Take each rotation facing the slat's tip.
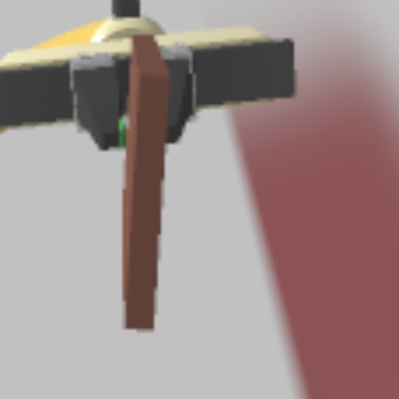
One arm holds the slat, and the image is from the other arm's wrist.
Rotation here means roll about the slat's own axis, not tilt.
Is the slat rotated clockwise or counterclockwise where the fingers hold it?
clockwise
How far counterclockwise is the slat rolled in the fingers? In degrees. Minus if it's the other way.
-8.9
